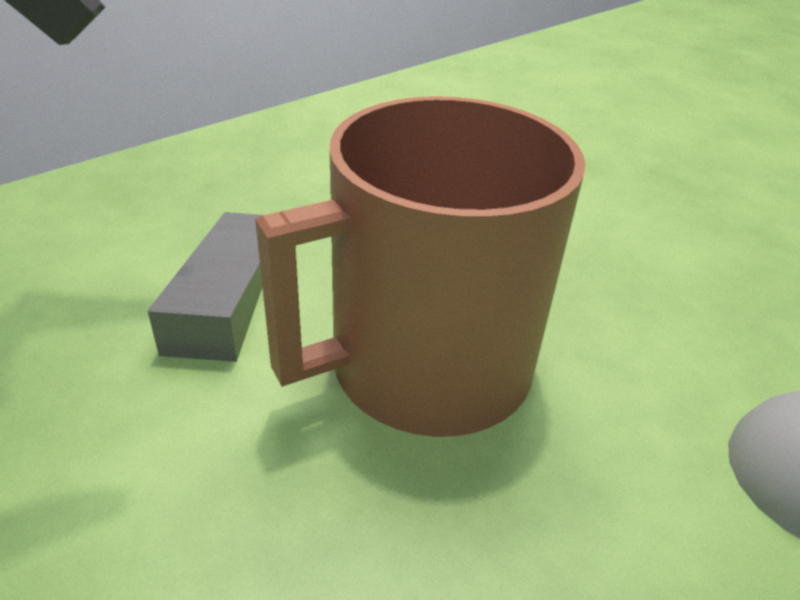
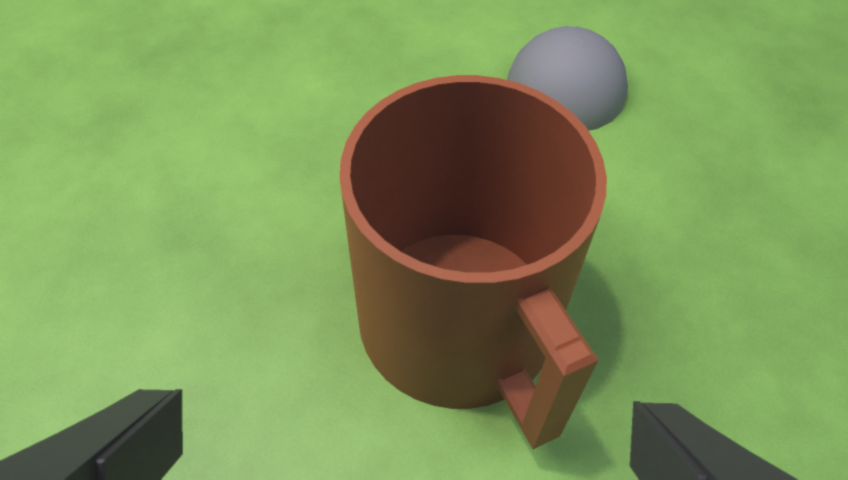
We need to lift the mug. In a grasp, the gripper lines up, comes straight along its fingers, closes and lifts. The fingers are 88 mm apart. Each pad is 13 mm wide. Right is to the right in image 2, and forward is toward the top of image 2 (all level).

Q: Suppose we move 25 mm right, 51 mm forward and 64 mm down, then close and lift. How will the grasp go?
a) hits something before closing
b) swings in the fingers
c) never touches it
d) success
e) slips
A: d

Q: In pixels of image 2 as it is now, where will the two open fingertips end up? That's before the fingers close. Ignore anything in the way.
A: (349, 336) and (633, 343)

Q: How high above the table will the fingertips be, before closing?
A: 83 mm

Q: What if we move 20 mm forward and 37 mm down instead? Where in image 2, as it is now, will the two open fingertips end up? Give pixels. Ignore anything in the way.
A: (235, 394) and (581, 404)

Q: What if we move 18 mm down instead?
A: (204, 450) and (610, 461)

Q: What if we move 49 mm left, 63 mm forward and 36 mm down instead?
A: (83, 249) and (392, 257)
